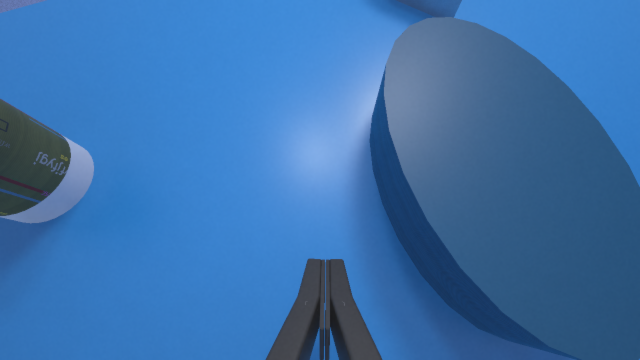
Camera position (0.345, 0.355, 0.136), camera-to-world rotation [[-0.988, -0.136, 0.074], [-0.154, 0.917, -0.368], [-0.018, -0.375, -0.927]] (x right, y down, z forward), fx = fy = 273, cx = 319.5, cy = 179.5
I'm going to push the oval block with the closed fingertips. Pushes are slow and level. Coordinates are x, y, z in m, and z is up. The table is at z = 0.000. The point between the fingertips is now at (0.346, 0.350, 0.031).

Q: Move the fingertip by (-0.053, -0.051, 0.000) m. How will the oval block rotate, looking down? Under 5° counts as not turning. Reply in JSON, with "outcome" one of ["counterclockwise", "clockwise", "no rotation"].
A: {"outcome": "no rotation"}
